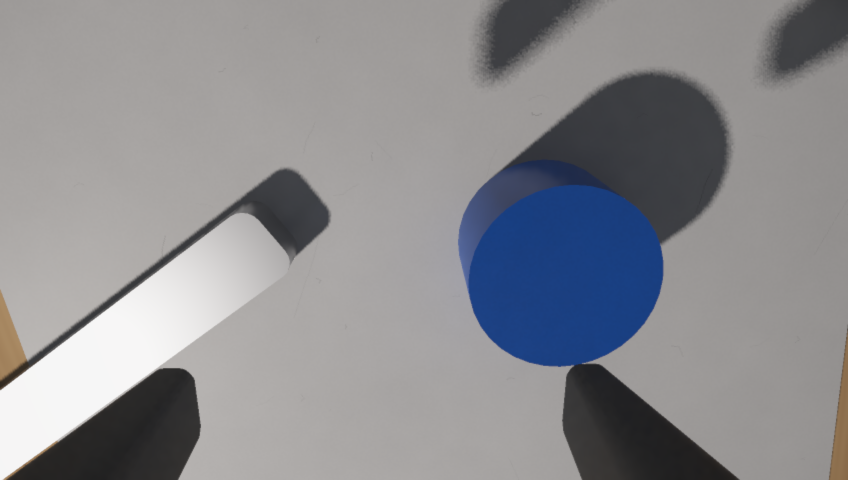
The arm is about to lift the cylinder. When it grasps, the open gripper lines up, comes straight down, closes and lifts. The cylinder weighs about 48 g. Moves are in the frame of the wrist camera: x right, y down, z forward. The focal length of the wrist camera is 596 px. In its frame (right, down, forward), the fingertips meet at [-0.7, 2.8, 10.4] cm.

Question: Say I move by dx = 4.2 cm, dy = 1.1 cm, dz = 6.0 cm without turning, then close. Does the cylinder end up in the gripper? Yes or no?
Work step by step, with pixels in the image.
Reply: Open fingertips: [433, 382] and [664, 379]
Their height above the table: 2.0 cm
Way in: clear.
Between the pads: nothing. They close 0.3 cm to the side of it.
Answer: No

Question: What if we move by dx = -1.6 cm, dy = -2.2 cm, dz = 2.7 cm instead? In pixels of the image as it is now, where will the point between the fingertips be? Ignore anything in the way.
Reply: [317, 265]

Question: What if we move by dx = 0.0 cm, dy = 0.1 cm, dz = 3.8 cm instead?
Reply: [393, 363]

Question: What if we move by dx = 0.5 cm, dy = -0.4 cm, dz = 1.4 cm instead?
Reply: [414, 360]

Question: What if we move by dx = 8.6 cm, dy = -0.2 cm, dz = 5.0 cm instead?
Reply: [728, 341]

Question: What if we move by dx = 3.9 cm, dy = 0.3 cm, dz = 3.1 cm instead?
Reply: [565, 376]
